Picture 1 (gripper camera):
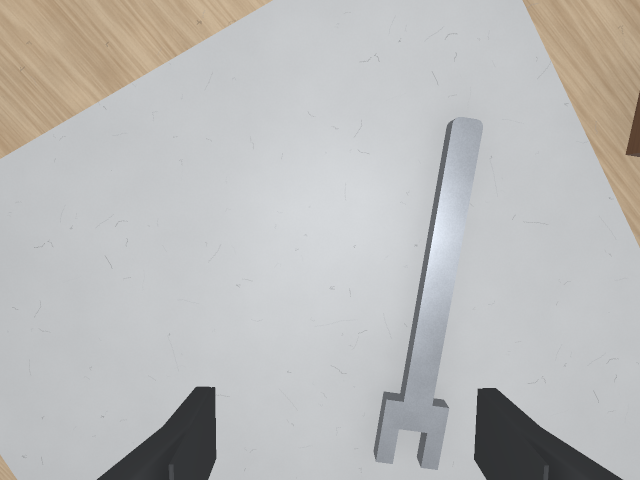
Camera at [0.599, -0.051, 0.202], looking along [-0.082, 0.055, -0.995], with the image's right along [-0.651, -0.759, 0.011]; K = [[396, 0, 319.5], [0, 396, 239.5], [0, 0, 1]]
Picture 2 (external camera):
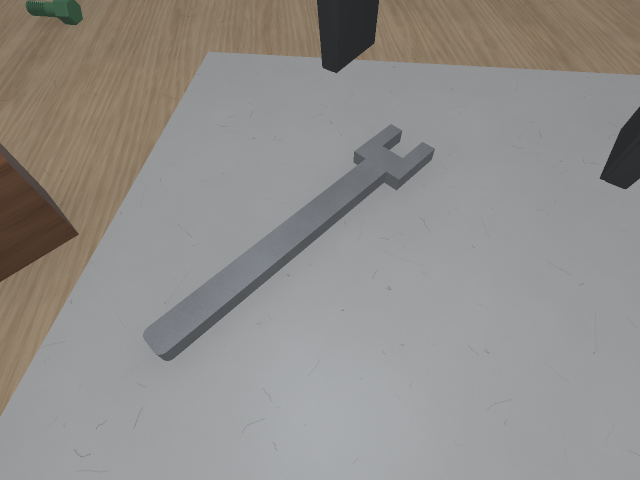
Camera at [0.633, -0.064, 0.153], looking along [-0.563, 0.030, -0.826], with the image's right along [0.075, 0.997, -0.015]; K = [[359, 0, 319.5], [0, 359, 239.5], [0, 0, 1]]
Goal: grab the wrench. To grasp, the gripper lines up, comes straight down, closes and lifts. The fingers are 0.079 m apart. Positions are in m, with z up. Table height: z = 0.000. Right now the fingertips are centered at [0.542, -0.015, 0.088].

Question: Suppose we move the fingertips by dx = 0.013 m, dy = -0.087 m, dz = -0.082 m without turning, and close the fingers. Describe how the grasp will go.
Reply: It's held firmly, and lifts cleanly.
